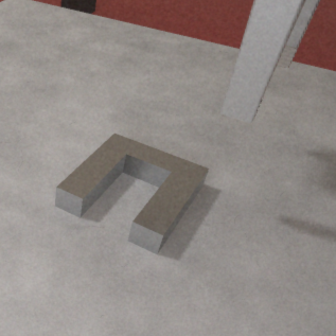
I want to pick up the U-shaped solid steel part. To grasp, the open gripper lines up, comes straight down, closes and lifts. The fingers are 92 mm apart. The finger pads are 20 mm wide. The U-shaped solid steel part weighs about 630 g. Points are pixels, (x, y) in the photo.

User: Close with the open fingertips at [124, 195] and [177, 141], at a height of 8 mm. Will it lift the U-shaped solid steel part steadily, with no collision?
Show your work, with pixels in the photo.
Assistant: Way in: clear.
The fingers overlap it by 9 mm from their tips.
Width at the pads: 21 mm
Once gripped, the pads press on it head-on.
Weight: about 630 g
Center of mass: [136, 183], 28 mm horizontally from the middle of where it's gripped
The pads can hold that.
Answer: Yes
